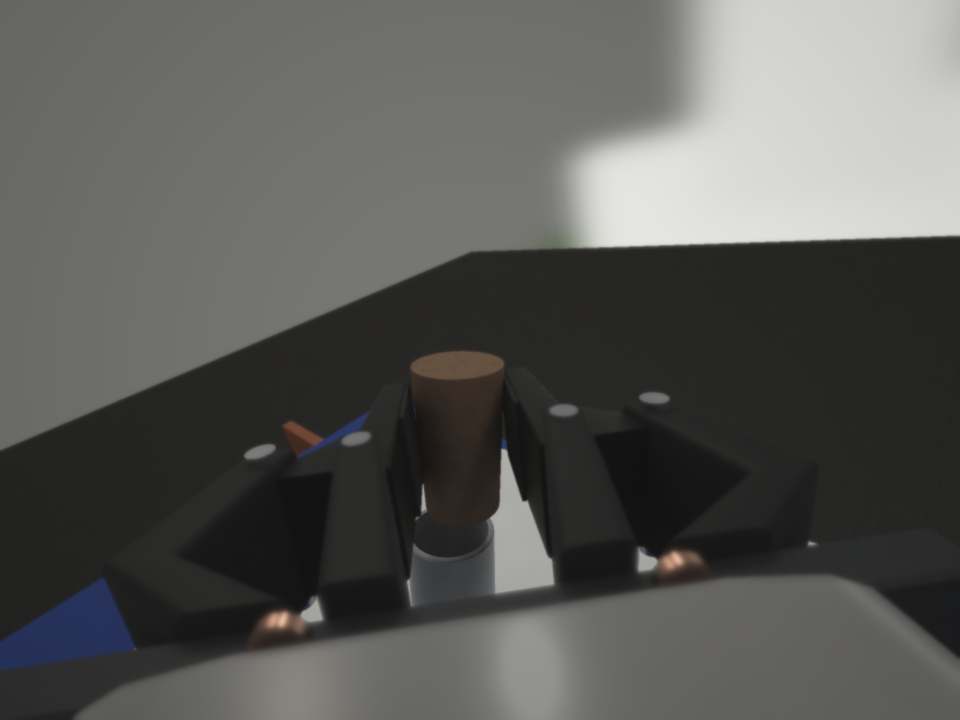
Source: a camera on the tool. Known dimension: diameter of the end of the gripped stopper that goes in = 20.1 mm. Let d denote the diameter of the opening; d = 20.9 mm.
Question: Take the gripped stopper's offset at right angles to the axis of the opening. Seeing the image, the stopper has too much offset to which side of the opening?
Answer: The right
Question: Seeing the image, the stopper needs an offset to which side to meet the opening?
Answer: The left
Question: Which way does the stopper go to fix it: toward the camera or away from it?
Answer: Away from the camera, 4.9 mm.
